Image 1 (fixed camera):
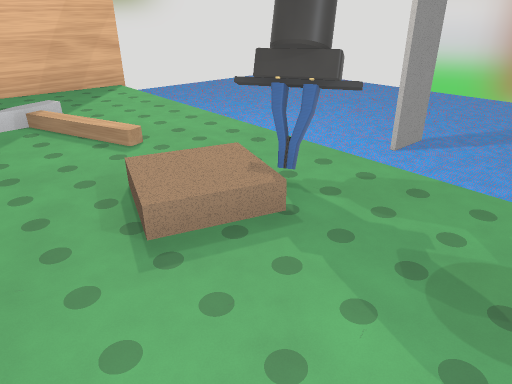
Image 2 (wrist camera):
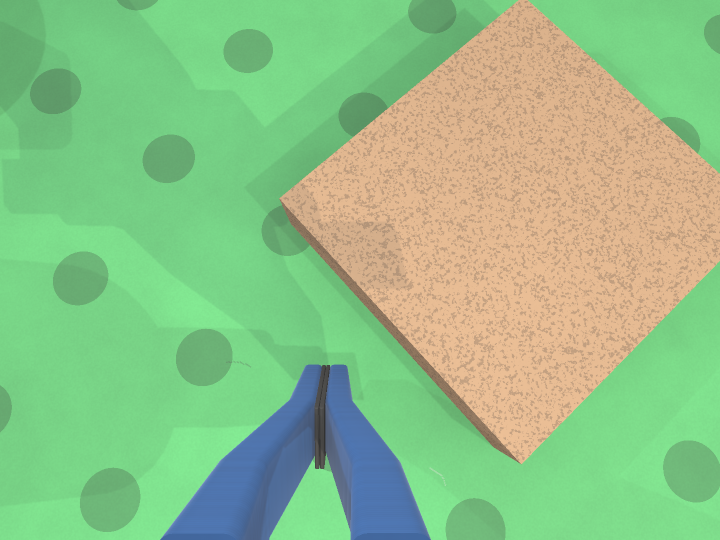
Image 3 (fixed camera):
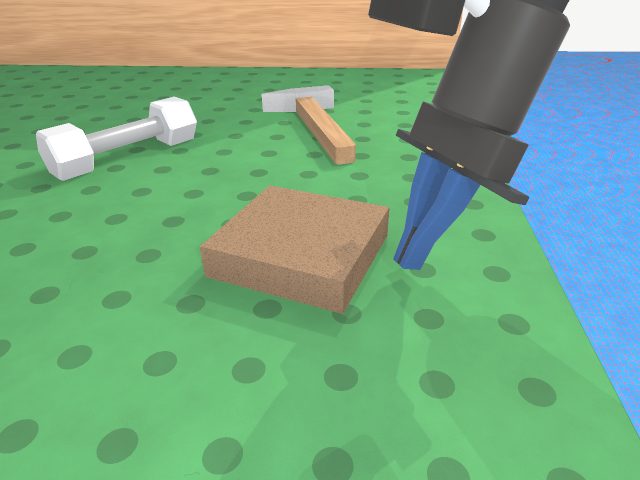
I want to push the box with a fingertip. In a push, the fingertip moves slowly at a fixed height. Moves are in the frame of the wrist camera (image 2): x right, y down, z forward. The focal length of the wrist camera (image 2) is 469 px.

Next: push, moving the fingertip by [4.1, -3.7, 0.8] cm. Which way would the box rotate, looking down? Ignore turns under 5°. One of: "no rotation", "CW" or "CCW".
no rotation

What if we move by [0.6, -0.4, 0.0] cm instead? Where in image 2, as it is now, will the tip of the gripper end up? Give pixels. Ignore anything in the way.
[345, 378]

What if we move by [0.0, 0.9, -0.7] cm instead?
[324, 422]
